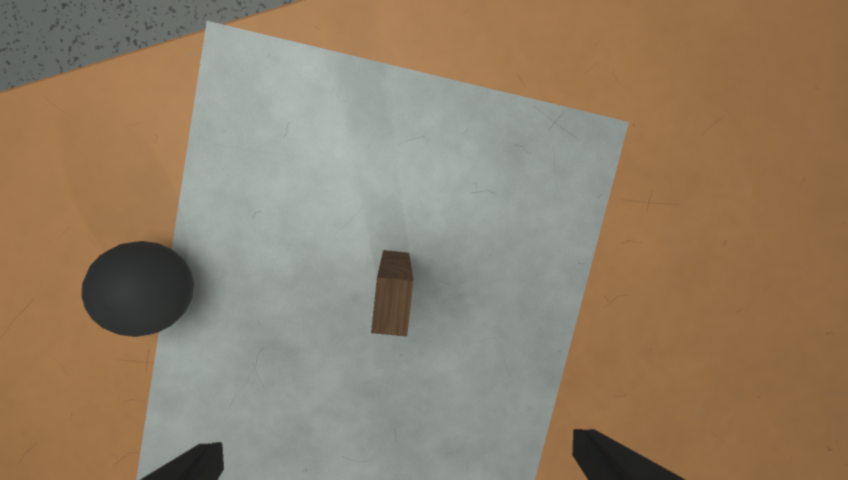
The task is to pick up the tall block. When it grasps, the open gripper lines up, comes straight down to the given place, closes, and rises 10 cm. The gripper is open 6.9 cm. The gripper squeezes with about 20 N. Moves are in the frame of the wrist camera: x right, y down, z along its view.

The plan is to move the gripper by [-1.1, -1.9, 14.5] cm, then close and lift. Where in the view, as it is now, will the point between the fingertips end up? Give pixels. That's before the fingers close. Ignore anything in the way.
[394, 283]

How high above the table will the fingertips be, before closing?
5.9 cm

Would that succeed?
Yes.
